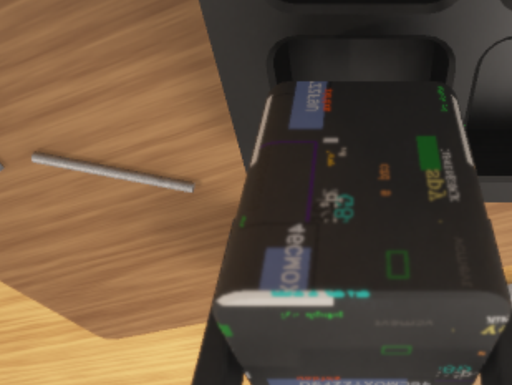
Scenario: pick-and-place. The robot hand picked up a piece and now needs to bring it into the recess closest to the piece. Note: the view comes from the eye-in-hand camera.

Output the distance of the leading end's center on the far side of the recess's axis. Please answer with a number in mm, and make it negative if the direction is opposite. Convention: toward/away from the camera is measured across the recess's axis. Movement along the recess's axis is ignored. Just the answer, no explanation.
0

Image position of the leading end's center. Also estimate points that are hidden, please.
(361, 157)

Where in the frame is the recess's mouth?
(361, 120)

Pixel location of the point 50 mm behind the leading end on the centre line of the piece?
(361, 291)

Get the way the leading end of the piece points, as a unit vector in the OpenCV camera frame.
[0.00, -0.76, 0.65]

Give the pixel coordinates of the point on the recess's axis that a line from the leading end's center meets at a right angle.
(361, 157)

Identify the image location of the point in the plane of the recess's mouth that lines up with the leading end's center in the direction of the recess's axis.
(361, 120)

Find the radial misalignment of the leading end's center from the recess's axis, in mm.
0 mm
